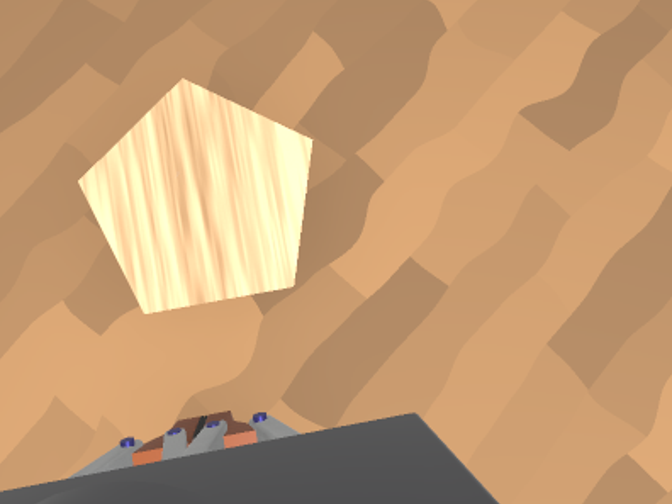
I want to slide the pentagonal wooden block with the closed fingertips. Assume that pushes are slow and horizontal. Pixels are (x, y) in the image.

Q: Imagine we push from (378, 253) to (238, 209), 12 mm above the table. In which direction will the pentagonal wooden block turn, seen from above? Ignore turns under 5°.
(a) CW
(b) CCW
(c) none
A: c
